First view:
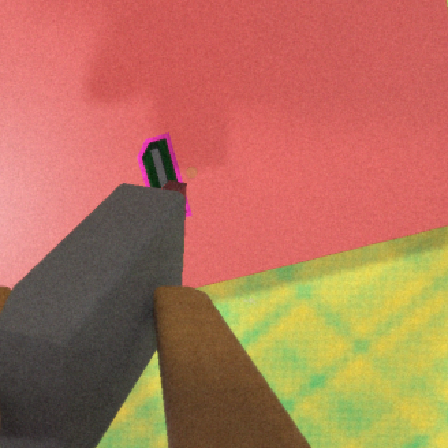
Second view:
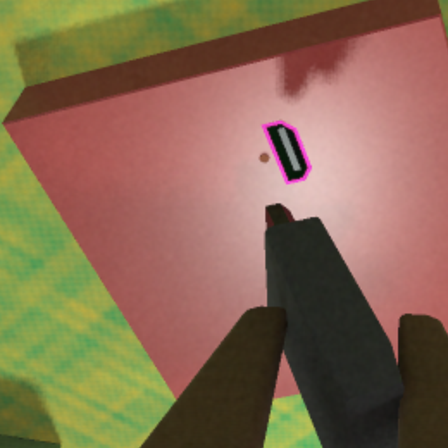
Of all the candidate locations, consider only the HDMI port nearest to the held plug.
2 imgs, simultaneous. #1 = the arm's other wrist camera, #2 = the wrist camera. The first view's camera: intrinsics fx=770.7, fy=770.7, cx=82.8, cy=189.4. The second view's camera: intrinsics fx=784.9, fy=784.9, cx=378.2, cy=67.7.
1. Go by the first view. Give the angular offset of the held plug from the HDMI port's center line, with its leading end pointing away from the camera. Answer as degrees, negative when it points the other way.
-2
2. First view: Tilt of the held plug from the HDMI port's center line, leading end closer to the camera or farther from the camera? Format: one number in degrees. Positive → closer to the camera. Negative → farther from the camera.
2
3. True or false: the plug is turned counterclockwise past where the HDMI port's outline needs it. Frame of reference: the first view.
False
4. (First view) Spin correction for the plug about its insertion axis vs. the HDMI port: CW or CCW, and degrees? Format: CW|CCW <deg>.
CCW 17
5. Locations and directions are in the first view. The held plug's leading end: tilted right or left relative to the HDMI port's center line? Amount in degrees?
Right, 21°
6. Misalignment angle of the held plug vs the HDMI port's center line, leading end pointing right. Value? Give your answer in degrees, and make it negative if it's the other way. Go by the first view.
21
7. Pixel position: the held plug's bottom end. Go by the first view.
(171, 223)
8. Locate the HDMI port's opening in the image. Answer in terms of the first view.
(162, 179)
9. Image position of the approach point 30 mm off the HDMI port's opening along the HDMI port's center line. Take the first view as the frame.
(169, 241)
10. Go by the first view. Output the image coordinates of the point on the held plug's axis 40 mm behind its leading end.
(52, 372)
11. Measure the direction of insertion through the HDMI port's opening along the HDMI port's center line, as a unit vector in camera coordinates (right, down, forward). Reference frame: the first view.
[0.07, -0.31, 0.95]
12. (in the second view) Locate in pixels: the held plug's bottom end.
(278, 234)
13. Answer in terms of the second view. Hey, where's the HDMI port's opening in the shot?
(289, 151)
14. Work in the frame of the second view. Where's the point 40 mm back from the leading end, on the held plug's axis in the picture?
(359, 403)
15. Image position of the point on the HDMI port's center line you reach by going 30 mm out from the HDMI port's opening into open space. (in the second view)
(278, 256)
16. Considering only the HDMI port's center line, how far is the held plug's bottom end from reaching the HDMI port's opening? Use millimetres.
24 mm
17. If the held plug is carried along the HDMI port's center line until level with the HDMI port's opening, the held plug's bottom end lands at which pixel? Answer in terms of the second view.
(286, 154)
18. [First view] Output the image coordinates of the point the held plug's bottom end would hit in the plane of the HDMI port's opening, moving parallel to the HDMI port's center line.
(165, 176)
